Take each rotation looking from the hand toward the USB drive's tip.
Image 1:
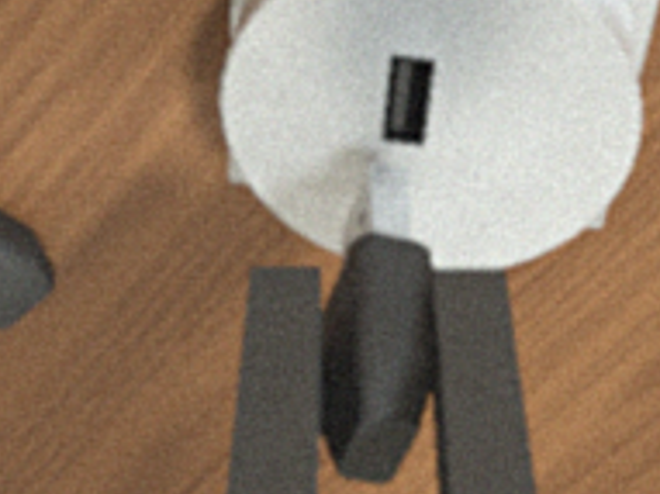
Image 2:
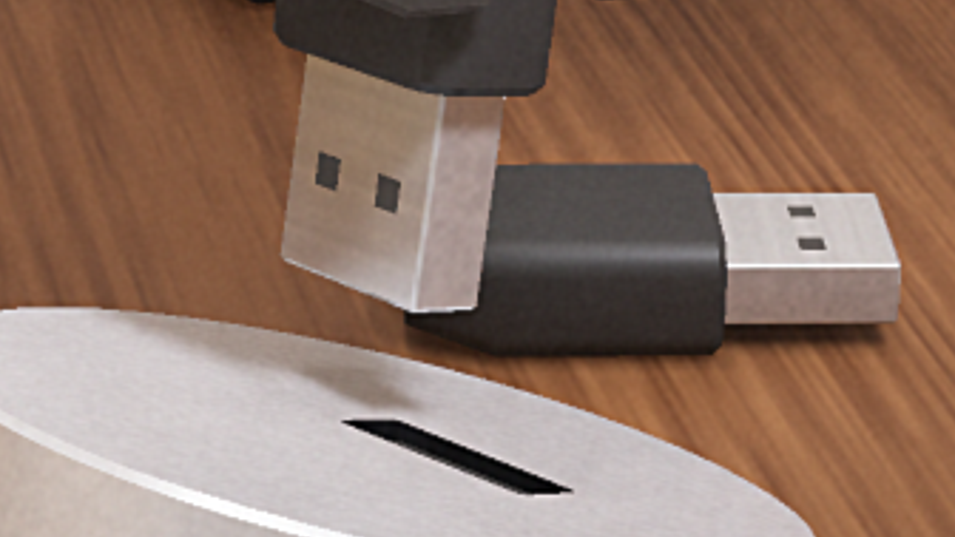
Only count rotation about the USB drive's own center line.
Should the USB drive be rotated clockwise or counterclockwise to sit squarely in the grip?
counterclockwise
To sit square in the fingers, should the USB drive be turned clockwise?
no
